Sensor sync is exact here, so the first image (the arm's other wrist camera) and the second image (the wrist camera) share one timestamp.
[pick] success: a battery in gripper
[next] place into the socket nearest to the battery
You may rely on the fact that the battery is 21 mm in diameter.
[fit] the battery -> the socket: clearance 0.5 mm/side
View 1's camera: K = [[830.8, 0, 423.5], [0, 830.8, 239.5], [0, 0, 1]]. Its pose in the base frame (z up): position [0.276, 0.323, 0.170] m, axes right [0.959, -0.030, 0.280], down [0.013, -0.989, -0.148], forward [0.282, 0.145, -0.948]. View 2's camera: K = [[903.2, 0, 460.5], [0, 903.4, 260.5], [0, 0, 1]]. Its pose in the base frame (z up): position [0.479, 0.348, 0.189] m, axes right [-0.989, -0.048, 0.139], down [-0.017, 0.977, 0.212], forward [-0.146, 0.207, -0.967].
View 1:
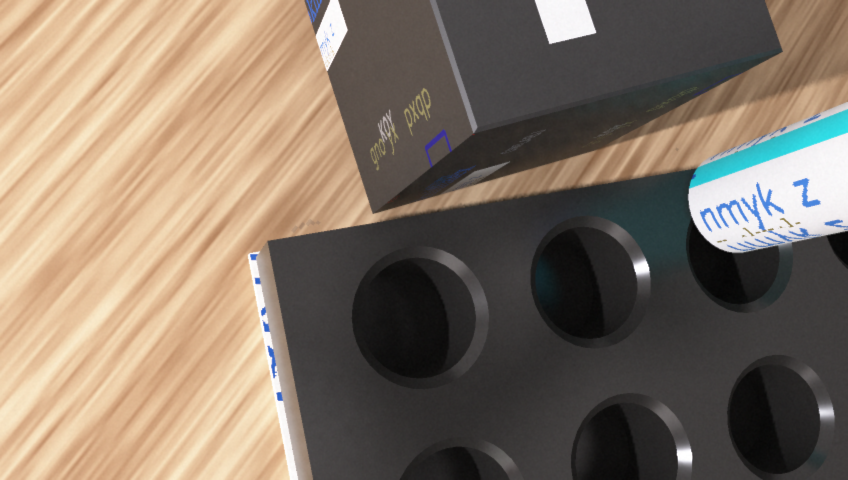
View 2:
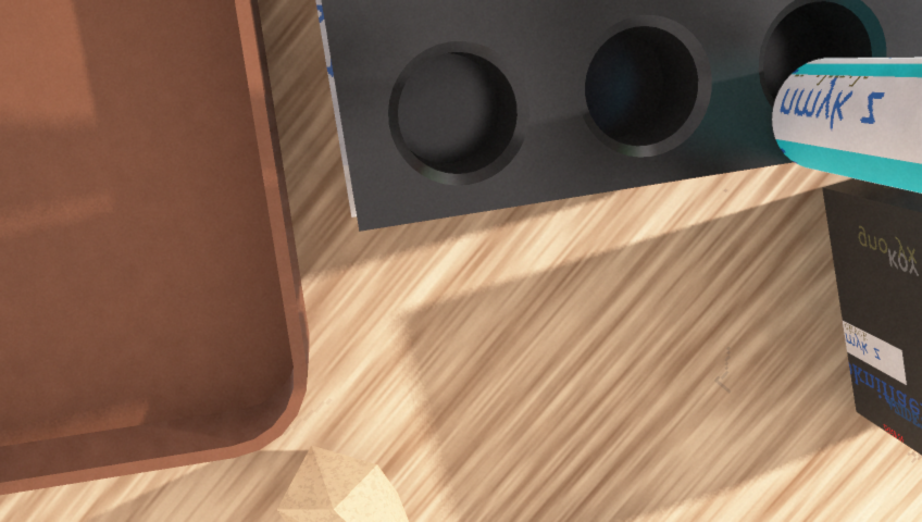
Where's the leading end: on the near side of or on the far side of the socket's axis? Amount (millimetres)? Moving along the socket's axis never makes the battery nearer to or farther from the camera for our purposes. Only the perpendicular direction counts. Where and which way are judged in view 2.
1.3 mm to the far side

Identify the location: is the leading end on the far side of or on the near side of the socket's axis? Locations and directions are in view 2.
Far side

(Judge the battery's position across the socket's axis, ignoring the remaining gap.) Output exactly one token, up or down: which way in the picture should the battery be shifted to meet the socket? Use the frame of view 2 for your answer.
up

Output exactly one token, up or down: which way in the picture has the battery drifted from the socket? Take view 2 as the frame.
down
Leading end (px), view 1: (731, 202)
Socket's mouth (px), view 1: (740, 250)
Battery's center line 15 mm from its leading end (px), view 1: (781, 187)
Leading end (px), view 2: (823, 114)
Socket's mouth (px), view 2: (823, 61)
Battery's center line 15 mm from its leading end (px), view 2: (868, 119)
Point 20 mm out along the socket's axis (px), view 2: (886, 60)
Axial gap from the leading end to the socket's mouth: 0.1 mm
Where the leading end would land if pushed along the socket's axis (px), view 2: (822, 114)
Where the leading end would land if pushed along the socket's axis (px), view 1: (731, 202)
